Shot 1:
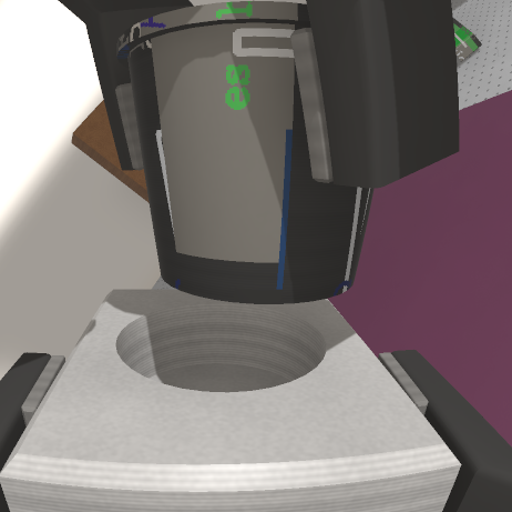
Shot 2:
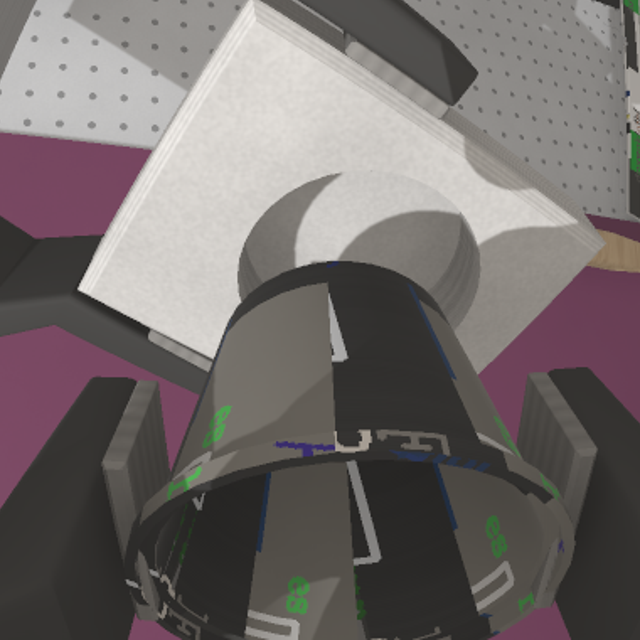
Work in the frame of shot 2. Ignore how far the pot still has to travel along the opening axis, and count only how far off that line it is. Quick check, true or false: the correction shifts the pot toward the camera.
True

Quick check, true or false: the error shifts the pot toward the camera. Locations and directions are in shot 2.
False

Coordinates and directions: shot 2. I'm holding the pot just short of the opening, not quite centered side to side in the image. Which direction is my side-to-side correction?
Rightward.

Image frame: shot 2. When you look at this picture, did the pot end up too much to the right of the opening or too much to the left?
left
